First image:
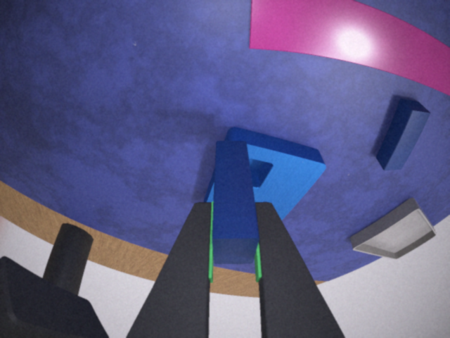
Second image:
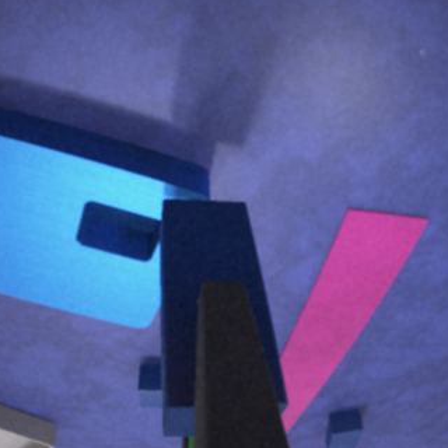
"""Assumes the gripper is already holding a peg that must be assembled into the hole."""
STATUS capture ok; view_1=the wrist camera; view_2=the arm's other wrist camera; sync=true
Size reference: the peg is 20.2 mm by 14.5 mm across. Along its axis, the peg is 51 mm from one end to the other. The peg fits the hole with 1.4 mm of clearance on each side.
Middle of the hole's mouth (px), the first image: (253, 174)
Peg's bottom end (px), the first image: (230, 157)
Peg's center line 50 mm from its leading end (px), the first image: (234, 250)
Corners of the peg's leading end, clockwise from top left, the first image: (215, 140), (246, 140), (244, 172), (216, 172)
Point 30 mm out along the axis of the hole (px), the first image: (257, 217)
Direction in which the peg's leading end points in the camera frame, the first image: [-0.01, -0.67, 0.75]
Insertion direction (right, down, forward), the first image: [0.01, -0.71, 0.70]
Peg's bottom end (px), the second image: (201, 222)
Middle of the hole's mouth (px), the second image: (119, 233)
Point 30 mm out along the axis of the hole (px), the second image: (103, 319)
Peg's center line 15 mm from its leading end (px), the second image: (206, 268)
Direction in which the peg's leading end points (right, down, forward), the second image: [-0.06, -0.72, 0.69]
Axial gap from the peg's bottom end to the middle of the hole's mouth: 9 mm
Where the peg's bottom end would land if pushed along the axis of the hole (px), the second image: (201, 200)
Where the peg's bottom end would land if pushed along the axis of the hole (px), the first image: (230, 145)

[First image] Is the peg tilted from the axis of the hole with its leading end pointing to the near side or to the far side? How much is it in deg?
Far side, 4 degrees

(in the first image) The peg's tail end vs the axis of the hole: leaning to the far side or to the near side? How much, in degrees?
Near side, 4 degrees

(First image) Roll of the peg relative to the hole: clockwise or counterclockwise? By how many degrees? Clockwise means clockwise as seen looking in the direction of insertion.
Counterclockwise, 16 degrees

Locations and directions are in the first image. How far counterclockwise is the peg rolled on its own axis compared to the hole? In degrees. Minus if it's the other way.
+16

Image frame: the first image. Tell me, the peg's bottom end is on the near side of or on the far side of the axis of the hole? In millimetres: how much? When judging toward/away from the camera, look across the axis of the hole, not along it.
Near side, 23 mm

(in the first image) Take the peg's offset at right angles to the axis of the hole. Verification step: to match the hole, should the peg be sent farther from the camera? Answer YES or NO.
YES

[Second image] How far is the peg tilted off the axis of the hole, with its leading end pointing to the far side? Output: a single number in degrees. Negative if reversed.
-1
